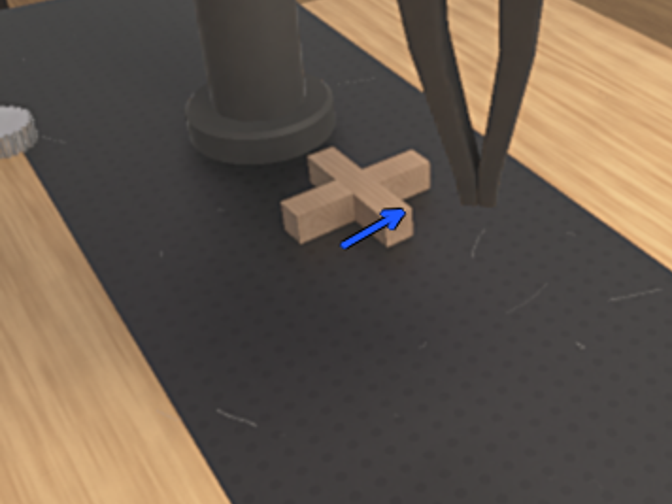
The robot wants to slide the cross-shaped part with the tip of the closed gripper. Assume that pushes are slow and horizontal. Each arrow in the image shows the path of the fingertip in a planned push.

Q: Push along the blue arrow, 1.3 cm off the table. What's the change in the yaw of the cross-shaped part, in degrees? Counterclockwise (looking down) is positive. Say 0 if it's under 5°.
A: 23
